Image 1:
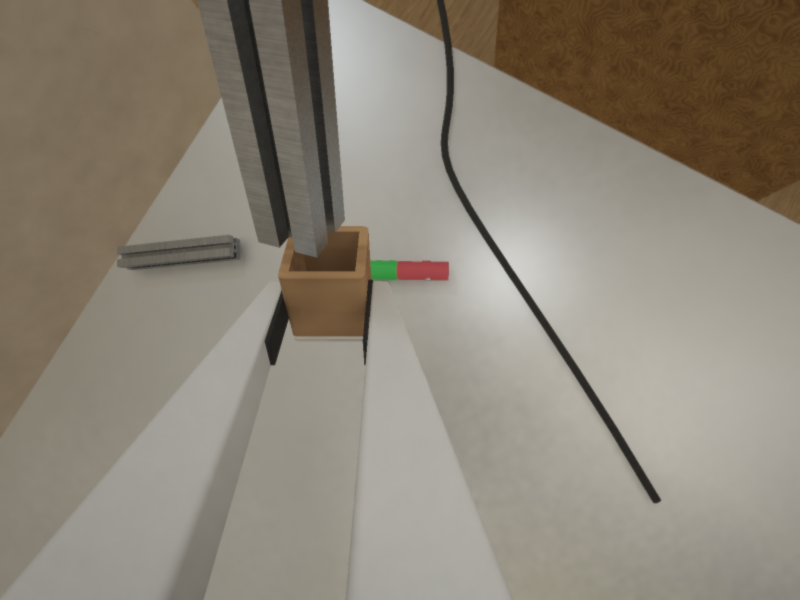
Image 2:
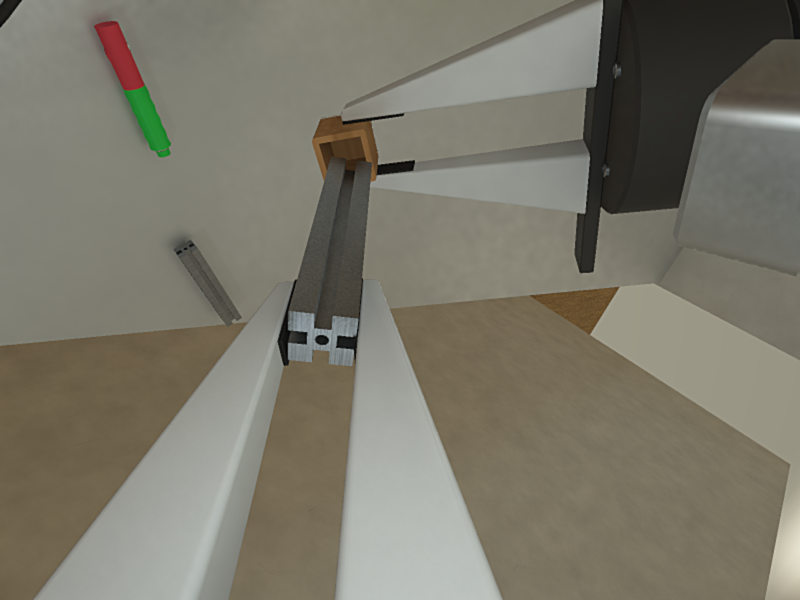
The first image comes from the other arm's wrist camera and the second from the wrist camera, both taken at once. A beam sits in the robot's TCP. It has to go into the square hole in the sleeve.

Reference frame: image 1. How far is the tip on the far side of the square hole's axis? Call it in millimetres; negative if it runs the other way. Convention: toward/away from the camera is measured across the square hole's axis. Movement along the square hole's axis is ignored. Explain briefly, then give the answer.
Image 1: tip at [303, 230], square hole at [325, 250]
Image 2: tip at [349, 178], square hole at [344, 160]
Let g be the gap along the axis, d the offset away from image 1's camera, and s the offset to the right in image 1
s ≈ -4.6 mm
In image 1 it looks 5.3 mm out along the axis: 0.79 g + 0.62 d + 0.02 s = 5.3
In image 2 it looks 3.3 mm across the axis (right is positive): -0.76 d - 0.65 s = 3.3
Solving: g = 7.1 mm, d = -0.4 mm
Final answer: -0.4
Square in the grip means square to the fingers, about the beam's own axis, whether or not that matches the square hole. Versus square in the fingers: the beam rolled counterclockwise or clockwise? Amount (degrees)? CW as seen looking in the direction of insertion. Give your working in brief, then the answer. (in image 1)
Across its tip, its midline runs from [275, 223] to [331, 238]
Square in the fingers, that would run from [272, 227] to [333, 234]
So it's rolled about 10° clockwise
Final answer: clockwise, 10°
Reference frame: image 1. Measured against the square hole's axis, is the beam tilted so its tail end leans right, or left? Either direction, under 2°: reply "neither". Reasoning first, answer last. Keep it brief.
Tip at [303, 230]
30 mm back along its center line: [282, 104]
If it were straight, that would be at [279, 102]
The difference has a component of 3.0 px right
At about 5.35 px/mm, that's 3.0 / 5.35 = 0.6 mm
Its tail end leans asin(0.6 / 30) = 1° that way, so its tip points left
Final answer: neither
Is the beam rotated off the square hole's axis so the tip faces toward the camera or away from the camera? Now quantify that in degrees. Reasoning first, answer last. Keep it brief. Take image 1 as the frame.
If it were straight, the beam would be seen about 54° from end-on
It's seen about 53° from end-on
Its tail end leans 54 - 53 = 1° toward the camera, so its tip points away from the camera
Final answer: away, 1°
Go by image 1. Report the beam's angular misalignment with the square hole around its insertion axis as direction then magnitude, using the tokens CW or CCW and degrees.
CW 19
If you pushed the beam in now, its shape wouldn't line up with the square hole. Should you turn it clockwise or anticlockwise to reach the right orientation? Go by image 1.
Turn it anticlockwise.
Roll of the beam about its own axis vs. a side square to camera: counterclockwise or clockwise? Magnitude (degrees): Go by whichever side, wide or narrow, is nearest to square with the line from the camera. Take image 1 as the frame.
clockwise, 33°
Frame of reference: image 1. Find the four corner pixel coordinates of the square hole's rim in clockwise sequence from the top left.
[298, 231], [359, 231], [355, 271], [288, 271]
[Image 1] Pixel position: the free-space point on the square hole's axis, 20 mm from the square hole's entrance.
[315, 179]
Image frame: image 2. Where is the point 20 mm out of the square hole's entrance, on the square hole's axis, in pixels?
[339, 183]
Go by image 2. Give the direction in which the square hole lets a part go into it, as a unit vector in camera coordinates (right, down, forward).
[0.00, -0.64, 0.77]
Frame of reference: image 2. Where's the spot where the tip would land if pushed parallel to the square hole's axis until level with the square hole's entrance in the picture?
[351, 170]
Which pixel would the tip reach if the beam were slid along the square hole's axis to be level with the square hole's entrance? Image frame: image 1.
[307, 254]
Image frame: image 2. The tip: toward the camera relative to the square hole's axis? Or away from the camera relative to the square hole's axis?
away
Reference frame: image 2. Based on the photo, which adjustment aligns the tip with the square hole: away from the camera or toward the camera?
toward
